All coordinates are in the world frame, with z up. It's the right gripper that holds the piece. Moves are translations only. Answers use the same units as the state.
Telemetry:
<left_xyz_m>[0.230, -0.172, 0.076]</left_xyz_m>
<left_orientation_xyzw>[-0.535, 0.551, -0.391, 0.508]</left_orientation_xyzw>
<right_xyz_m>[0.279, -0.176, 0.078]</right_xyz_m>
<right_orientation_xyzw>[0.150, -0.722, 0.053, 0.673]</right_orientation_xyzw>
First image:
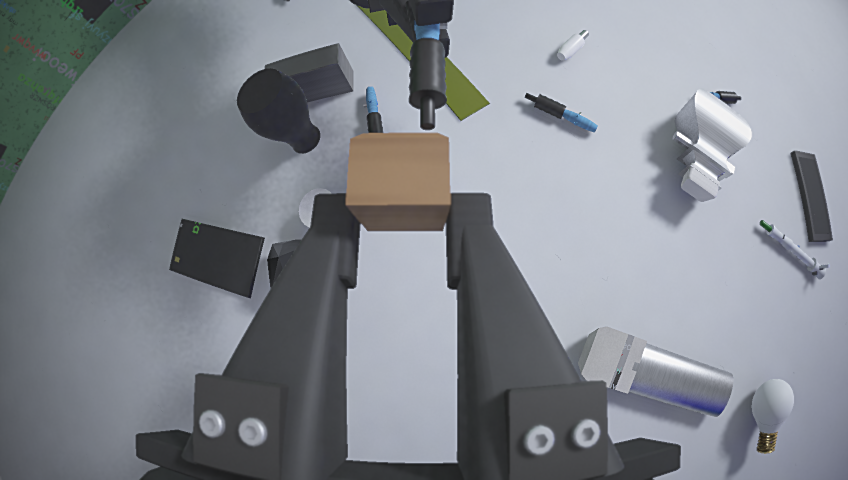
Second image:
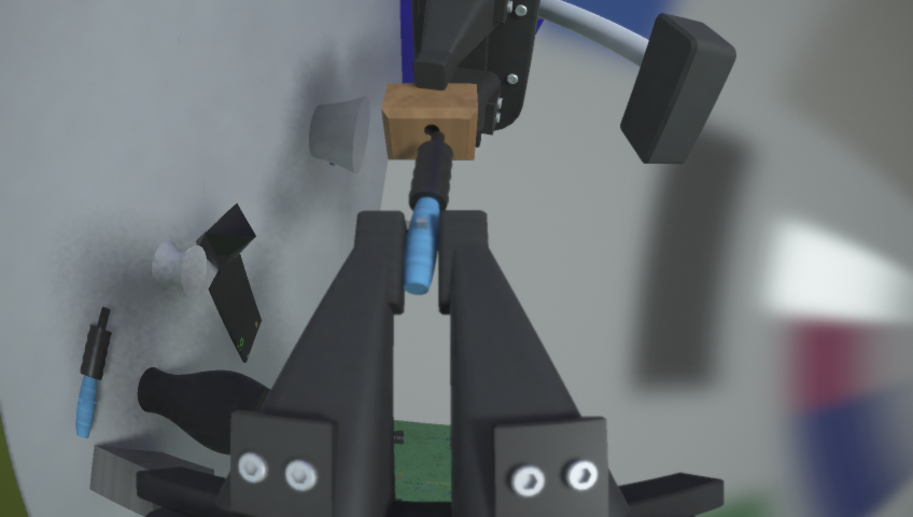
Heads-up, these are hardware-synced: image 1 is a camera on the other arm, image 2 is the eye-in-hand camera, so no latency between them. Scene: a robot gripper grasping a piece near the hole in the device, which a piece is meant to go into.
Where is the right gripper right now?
[0.279, -0.176, 0.078]
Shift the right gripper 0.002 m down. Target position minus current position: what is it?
[0.000, 0.000, -0.002]
